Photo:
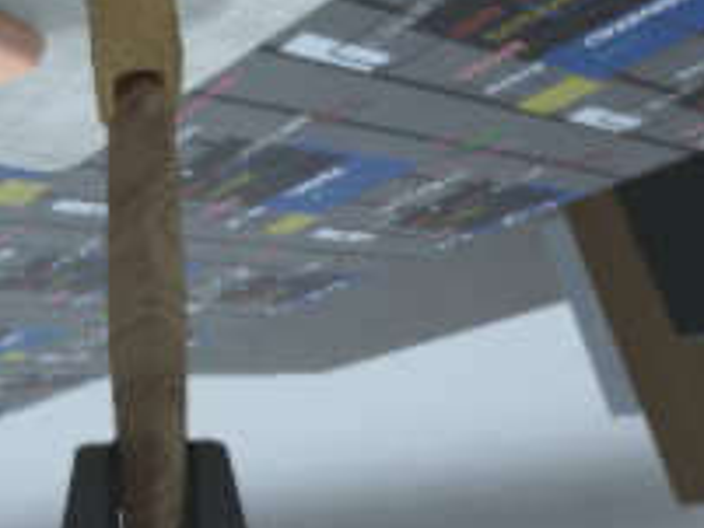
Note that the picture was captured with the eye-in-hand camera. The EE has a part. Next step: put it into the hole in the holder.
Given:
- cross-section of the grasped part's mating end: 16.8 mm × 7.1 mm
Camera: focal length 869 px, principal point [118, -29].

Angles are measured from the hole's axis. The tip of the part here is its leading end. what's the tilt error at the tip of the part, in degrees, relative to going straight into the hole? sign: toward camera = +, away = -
-4.9°

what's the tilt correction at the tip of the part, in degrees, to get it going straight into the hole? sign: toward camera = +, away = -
+4.9°

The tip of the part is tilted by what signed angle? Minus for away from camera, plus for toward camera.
-4.9°

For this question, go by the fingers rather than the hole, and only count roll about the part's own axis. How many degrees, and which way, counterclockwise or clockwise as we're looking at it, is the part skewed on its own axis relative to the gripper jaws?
30.2 degrees clockwise

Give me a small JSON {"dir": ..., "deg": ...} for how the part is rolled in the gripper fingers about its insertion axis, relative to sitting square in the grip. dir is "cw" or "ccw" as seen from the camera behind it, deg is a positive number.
{"dir": "cw", "deg": 30.2}

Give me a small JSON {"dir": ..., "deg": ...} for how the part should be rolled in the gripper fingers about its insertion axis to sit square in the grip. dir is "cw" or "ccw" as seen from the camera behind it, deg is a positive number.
{"dir": "ccw", "deg": 30.2}

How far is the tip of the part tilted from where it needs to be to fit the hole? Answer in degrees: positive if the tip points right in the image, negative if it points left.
+4.5°

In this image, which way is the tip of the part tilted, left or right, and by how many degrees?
Right, 4.5 degrees

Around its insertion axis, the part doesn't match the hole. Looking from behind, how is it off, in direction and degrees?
Clockwise by 30.2°

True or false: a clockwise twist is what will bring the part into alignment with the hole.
False

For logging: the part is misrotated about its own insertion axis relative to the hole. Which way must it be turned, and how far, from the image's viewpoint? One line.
counterclockwise 30.2 degrees
